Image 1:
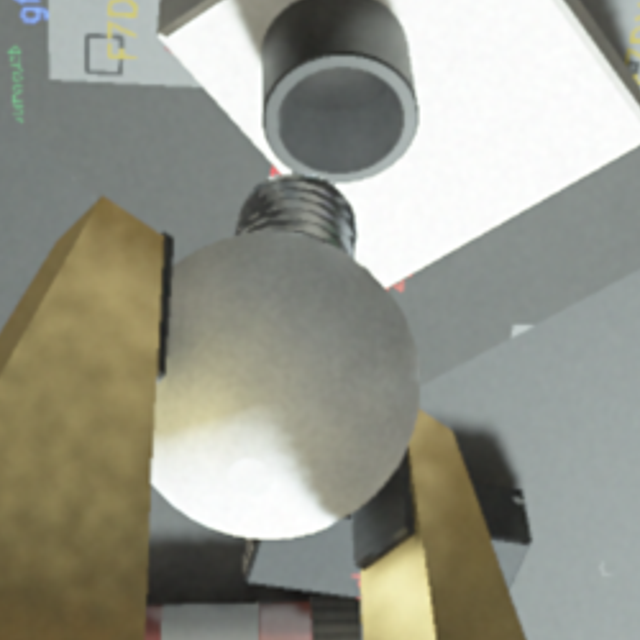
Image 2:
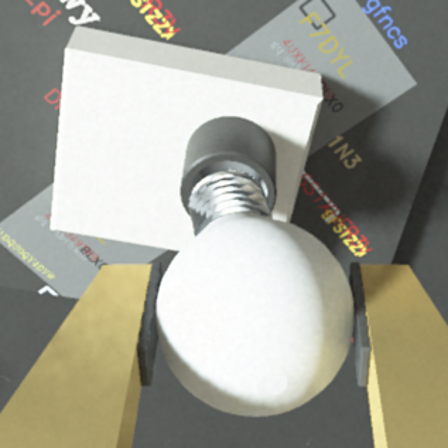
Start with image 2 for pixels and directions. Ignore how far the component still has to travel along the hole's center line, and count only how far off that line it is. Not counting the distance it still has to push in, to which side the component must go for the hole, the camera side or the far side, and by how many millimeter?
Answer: To the far side, 7.2 mm.

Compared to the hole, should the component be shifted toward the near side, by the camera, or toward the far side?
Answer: Toward the far side, 7.2 mm.

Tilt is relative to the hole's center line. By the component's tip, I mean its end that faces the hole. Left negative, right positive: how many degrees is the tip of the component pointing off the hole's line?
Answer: -10°
